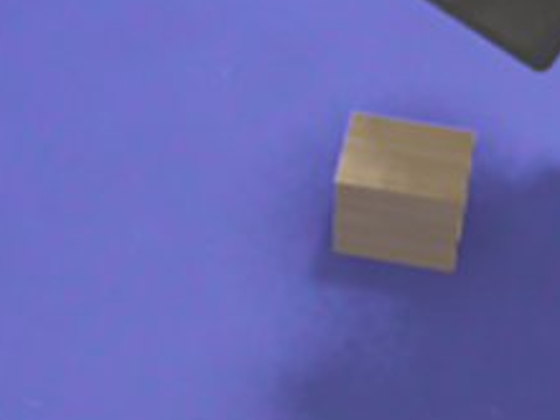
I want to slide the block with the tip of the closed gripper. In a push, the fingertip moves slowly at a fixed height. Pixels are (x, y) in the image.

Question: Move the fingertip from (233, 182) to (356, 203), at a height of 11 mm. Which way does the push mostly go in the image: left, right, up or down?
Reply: right

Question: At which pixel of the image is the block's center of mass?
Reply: (402, 192)

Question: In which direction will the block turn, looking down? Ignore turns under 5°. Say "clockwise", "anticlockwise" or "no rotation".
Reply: no rotation
